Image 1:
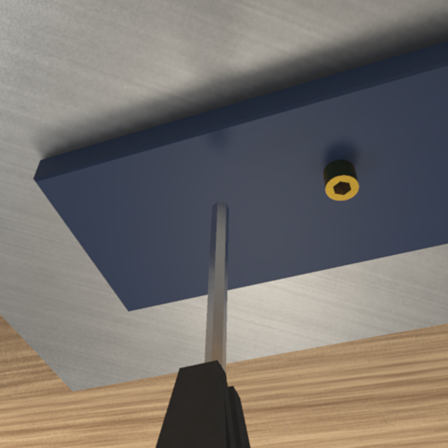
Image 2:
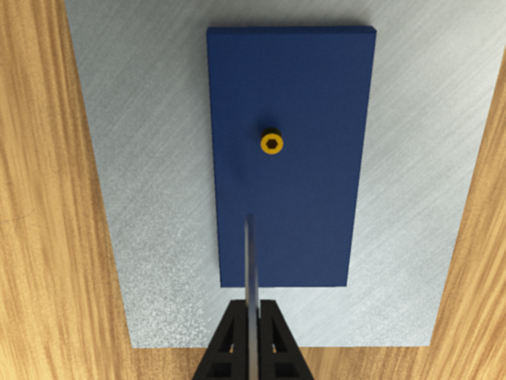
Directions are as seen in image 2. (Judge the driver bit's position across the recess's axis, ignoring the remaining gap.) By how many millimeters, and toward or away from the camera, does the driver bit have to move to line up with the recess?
23.3 mm toward the camera.
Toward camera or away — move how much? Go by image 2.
23.3 mm toward the camera.
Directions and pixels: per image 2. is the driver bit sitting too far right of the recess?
no
